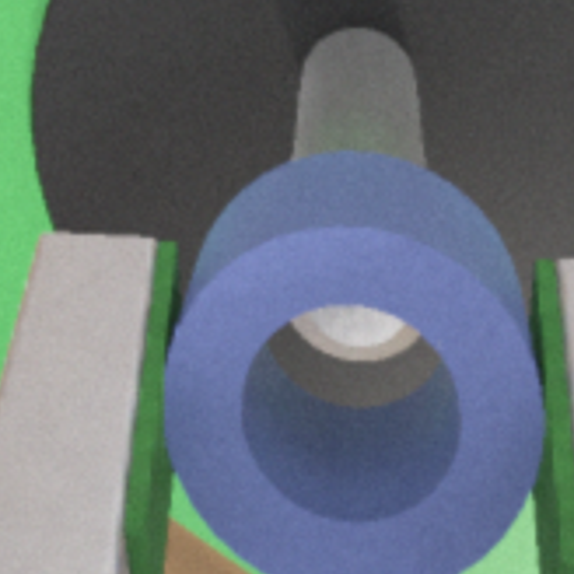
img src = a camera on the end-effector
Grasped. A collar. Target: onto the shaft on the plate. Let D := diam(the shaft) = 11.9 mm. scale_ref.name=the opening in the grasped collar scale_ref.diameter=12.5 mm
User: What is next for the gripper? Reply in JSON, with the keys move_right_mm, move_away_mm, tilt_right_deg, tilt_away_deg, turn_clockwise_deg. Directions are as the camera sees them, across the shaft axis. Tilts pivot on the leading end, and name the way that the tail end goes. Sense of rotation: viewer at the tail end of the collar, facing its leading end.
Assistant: {"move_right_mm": 0.2, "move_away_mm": 5.0, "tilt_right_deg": 1, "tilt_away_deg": 2, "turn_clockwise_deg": 0}

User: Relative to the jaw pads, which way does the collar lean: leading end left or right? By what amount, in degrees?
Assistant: 1 degree right
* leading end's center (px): (355, 313)
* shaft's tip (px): (358, 295)
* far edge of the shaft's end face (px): (358, 346)
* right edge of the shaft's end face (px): (411, 297)
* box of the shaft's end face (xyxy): [305, 243, 411, 346]
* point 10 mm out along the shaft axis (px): (358, 354)
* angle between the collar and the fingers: 32 degrees
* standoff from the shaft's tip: 15.0 mm
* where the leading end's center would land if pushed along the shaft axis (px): (355, 229)
